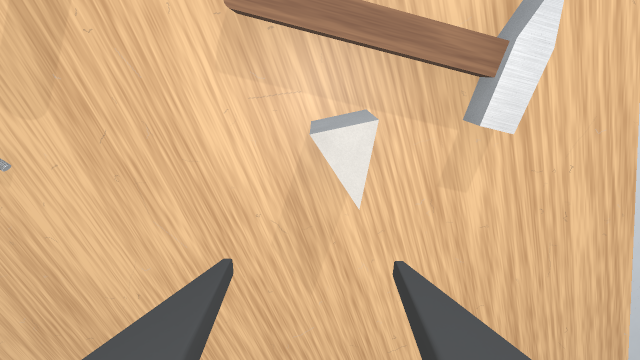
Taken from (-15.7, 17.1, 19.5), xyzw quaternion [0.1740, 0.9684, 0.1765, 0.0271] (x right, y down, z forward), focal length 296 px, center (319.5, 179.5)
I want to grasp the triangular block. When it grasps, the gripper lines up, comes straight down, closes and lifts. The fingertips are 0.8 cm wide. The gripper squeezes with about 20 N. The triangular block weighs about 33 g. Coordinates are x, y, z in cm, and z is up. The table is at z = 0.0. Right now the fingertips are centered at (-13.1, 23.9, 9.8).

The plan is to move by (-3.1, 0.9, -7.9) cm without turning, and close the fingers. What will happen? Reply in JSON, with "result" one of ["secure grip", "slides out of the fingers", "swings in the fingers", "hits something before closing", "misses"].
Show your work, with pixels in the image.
Open fingertips: (315, 185) and (413, 187)
Their height above the table: 1.8 cm
Way in: clear.
The fingers overlap it by 2.3 cm from their tips.
Width at the pads: 0.7 cm
Once gripped, the pads press on it about 20° from head-on.
Weight: about 33 g
Center of mass: (345, 147), 2.7 cm horizontally from the middle of where it's gripped
The pads can hold that.
Answer: {"result": "secure grip"}

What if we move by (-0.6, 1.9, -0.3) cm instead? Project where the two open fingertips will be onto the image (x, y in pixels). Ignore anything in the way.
(267, 291) and (416, 292)

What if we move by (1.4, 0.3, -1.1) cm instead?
(213, 265) and (358, 267)
